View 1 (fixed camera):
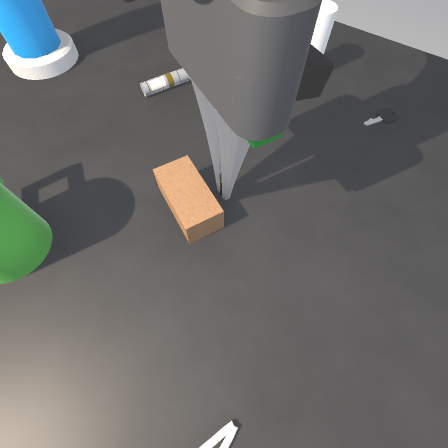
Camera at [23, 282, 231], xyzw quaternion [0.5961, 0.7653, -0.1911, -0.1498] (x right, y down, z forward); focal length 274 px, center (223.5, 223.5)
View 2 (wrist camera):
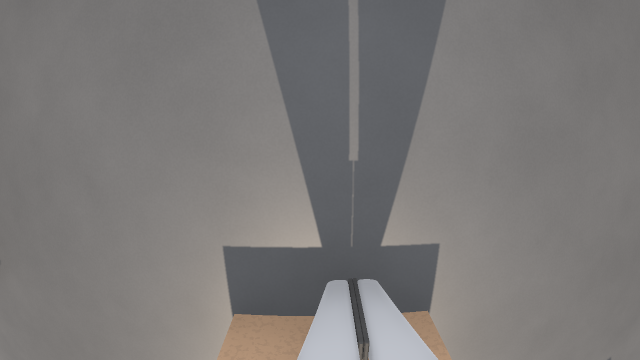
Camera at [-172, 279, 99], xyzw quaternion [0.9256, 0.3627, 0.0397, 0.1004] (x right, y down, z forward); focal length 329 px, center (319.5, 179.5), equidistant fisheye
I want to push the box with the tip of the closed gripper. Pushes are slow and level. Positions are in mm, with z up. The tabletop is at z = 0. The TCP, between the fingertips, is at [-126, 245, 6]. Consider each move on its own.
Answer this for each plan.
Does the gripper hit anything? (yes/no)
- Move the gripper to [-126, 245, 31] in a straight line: no
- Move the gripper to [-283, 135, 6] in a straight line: yes
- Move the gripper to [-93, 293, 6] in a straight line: no
